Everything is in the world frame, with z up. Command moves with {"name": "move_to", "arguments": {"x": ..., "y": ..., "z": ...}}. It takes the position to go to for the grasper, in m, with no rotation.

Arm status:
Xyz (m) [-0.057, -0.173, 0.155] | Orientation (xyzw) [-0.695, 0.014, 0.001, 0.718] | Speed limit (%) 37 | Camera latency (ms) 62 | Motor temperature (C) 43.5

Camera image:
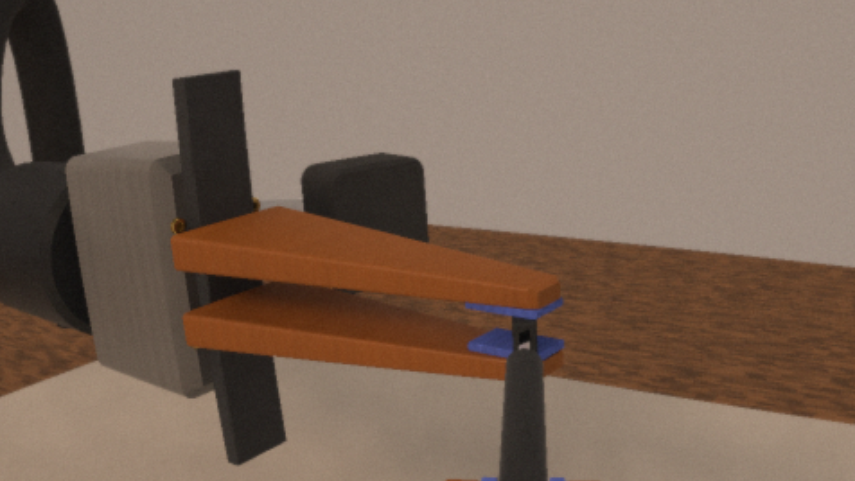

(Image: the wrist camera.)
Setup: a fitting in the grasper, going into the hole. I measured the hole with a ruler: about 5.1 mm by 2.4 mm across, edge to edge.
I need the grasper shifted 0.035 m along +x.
{"name": "move_to", "arguments": {"x": -0.022, "y": -0.173, "z": 0.155}}
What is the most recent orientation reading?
[-0.695, 0.014, 0.001, 0.718]
